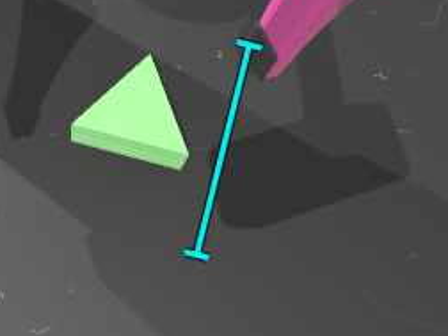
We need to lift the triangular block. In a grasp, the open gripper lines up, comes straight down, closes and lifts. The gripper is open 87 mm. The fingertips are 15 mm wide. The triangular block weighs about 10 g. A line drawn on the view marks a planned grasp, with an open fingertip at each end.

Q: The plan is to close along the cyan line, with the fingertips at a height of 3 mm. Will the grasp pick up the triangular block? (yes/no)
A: no
